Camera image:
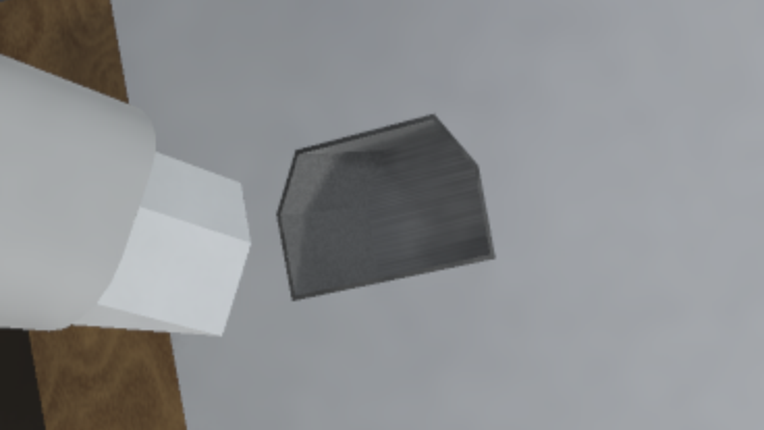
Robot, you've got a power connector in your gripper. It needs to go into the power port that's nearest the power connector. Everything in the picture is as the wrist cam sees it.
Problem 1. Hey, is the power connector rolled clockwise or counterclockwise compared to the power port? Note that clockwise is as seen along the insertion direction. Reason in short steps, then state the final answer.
Across its leading end, its midline runs from (130, 329) to (179, 183)
Matched to the power port, that would run from (140, 328) to (169, 185)
So it's rolled about 11° clockwise
Answer: clockwise

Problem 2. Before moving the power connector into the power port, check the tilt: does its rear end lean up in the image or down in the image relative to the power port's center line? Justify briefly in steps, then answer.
Leading end at (155, 255)
10 mm back along its center line: (32, 218)
If it were straight, that would be at (32, 269)
The difference has a component of 51.0 px up in the image
At about 13.41 px/mm, that's 51.0 / 13.41 = 3.8 mm
Its rear end leans asin(3.8 / 10) = 22° that way, so its leading end points down in the image
Answer: up

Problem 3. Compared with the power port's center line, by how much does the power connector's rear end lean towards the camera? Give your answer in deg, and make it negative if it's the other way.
-3

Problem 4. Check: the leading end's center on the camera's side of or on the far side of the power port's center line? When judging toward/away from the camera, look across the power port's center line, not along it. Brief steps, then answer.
Leading end at (155, 255), power port at (377, 206)
Gap along the axis ≈ 17.9 mm
Pushed straight in, it lands at (332, 234)
Its miss has a component of 47.2 px away from the camera
Scale that way ≈ 8.3 px/mm
Offset = 47.2 / 8.3 = 5.7 mm
Answer: far side
